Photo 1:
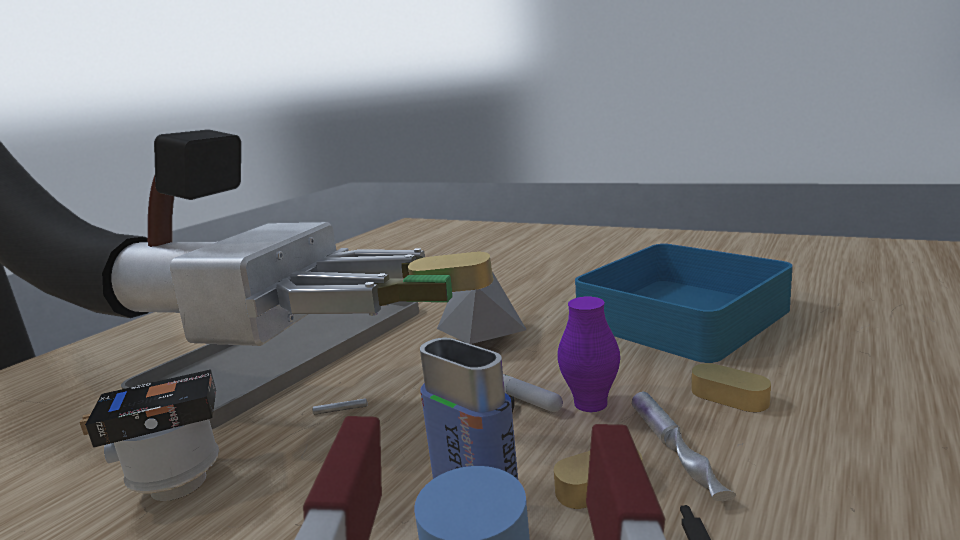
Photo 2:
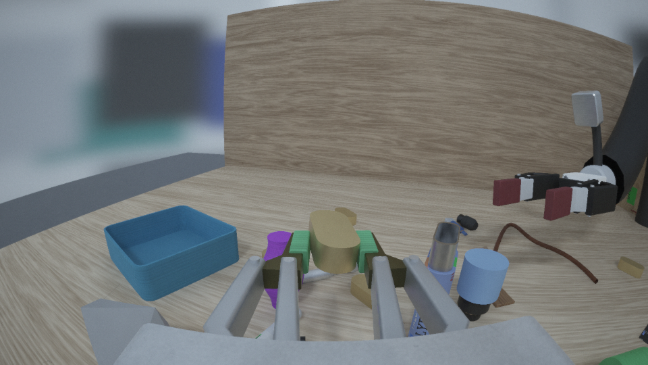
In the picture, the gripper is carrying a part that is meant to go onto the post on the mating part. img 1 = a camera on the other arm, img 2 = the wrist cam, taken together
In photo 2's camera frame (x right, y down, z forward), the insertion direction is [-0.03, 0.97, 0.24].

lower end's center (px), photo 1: [452, 284]
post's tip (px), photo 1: [459, 352]
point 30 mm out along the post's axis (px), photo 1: [451, 286]
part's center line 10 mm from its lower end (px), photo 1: [450, 268]
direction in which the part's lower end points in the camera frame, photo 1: [0.14, 0.93, 0.35]
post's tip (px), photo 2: [447, 232]
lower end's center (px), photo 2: [330, 250]
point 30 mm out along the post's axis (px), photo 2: [454, 189]
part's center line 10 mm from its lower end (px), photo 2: [332, 233]
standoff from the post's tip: 1.9 mm
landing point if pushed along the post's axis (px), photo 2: [330, 253]
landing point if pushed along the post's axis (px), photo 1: [453, 287]
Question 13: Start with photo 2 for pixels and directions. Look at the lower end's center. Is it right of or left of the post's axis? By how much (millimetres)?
left, 69.2 mm
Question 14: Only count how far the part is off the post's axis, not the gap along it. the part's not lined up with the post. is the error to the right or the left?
to the left
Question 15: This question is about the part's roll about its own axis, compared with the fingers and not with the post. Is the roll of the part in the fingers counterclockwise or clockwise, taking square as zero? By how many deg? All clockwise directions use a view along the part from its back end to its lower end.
counterclockwise, 9 degrees
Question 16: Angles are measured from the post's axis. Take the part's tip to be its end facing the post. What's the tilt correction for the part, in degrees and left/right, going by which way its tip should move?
4° right
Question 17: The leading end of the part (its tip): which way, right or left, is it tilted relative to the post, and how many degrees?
Left, 4°
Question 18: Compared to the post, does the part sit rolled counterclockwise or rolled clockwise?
counterclockwise
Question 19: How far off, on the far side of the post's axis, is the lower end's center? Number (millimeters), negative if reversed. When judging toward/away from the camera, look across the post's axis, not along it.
-50.2
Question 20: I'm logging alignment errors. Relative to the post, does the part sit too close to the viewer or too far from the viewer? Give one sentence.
It sits too close to the viewer.
